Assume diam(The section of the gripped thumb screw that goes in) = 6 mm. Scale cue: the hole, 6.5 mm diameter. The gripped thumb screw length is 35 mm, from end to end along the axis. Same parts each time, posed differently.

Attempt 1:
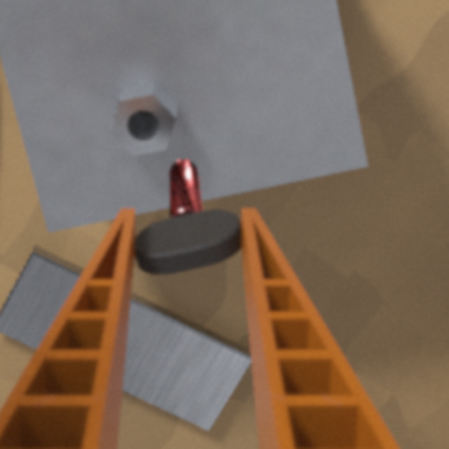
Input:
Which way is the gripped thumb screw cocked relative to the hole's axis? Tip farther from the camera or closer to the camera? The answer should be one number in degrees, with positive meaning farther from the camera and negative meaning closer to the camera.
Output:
-1
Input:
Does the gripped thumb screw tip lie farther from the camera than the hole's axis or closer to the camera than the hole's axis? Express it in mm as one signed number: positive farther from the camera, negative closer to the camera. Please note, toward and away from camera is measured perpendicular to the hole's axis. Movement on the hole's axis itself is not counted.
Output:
7.8
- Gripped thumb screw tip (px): x=183, y=172
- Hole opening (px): x=143, y=125
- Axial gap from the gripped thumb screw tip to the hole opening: 4.0 mm

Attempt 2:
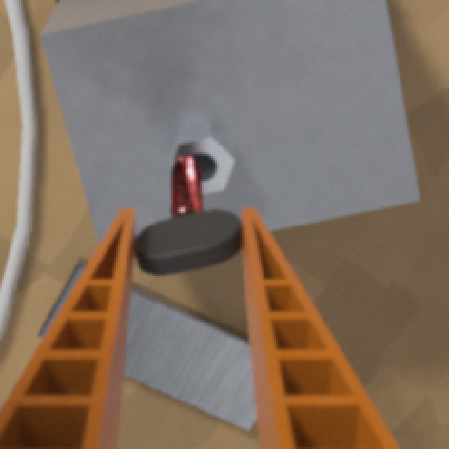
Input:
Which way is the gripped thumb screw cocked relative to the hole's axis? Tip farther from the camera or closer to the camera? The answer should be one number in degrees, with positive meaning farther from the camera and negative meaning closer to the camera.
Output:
2
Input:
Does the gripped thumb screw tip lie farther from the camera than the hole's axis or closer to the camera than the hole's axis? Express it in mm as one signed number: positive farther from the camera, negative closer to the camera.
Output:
-1.4
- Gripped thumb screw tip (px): x=186, y=169
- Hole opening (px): x=201, y=167
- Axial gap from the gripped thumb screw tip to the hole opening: 4.1 mm

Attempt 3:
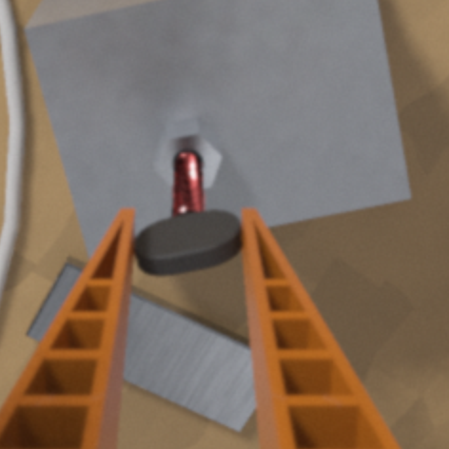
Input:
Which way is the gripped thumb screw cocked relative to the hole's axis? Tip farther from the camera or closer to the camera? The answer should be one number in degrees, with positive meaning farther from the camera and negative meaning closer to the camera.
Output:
0
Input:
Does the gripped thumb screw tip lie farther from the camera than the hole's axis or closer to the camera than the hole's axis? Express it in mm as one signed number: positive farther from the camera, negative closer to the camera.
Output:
0.0
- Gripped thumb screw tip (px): x=188, y=166
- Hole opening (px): x=188, y=163
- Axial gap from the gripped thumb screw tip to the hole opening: 1.2 mm

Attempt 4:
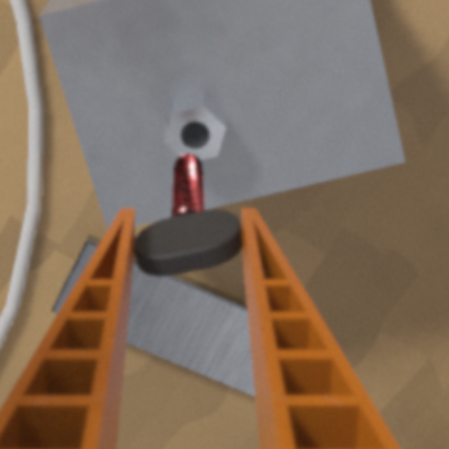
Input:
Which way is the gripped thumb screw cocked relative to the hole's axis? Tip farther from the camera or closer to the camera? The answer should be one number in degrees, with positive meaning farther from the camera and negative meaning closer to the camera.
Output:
0
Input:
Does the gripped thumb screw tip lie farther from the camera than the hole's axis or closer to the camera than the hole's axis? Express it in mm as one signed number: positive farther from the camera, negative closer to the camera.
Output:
-0.1
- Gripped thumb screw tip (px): x=188, y=166
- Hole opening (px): x=195, y=135
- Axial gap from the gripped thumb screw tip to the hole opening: 15.9 mm

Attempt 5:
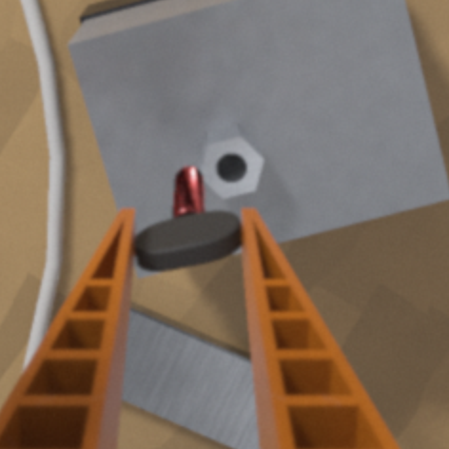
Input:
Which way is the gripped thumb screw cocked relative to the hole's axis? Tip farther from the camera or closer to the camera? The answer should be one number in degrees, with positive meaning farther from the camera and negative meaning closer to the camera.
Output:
0
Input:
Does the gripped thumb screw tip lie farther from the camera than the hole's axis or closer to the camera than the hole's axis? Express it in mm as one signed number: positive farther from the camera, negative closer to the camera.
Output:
0.1
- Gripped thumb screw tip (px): x=189, y=179
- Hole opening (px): x=231, y=167
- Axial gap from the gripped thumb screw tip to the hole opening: 5.2 mm

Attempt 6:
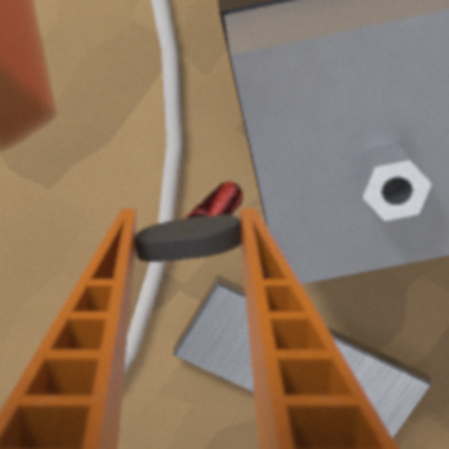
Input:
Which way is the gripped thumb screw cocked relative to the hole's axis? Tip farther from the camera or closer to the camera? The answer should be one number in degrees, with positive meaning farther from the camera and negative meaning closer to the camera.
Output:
17
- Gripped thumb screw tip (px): x=229, y=195
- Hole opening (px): x=397, y=191
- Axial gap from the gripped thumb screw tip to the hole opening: 1.1 mm
